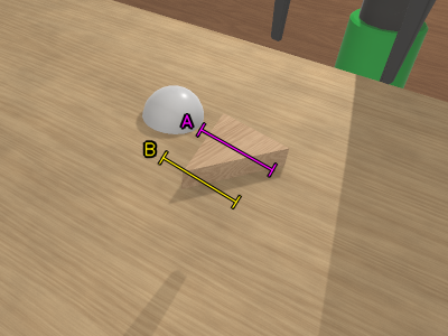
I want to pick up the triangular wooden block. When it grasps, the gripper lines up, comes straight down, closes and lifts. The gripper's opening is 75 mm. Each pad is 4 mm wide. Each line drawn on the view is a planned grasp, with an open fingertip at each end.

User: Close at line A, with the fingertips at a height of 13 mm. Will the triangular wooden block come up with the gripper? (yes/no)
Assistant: yes
